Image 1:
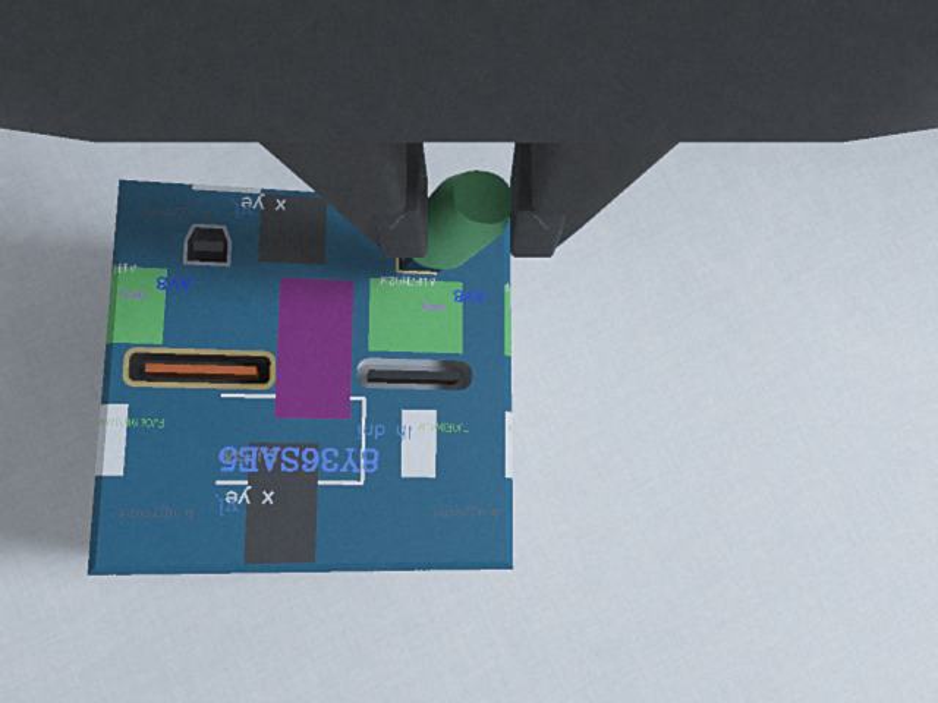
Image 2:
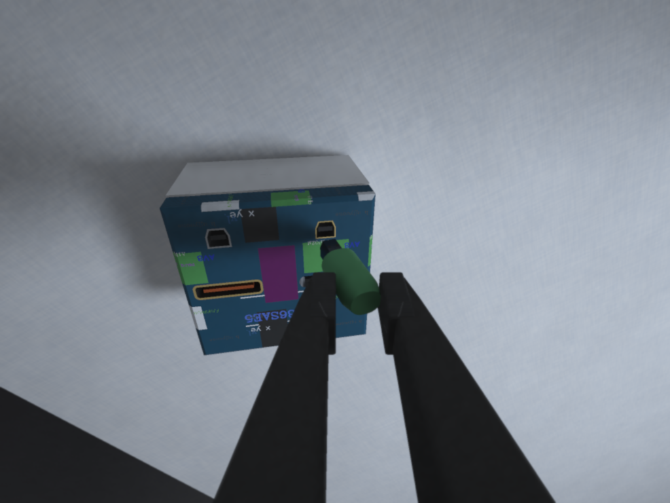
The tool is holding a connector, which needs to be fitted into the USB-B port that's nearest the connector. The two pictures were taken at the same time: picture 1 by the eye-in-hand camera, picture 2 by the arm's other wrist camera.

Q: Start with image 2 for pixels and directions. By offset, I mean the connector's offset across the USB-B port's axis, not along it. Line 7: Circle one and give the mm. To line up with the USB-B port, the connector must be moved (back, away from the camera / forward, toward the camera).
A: Forward, toward the camera, 2.8 mm

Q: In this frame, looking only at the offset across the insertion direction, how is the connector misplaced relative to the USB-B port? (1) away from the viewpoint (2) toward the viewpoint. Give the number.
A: 1

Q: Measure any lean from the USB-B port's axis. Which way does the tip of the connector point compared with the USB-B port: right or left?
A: Left

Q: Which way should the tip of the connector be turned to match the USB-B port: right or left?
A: Right

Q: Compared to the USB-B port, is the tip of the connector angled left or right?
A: Left.

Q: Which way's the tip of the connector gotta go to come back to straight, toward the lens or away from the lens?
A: Away

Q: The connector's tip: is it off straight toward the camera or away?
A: Toward, by 3°.

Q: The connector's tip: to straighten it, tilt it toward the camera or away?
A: Away, by 3°.

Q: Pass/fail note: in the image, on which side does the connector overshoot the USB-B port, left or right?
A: Left

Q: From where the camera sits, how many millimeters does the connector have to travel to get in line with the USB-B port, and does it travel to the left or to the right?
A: 0.9 mm, to the right

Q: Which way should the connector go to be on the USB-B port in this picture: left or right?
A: right
